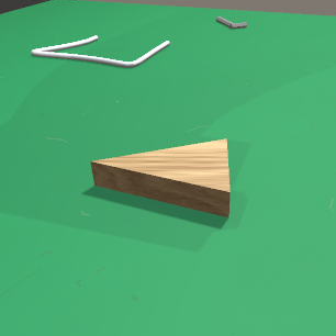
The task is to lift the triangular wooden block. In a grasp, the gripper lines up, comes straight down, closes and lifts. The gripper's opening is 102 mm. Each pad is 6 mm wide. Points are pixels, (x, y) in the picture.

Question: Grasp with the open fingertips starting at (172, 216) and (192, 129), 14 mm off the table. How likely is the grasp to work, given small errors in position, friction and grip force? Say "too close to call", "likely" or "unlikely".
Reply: likely
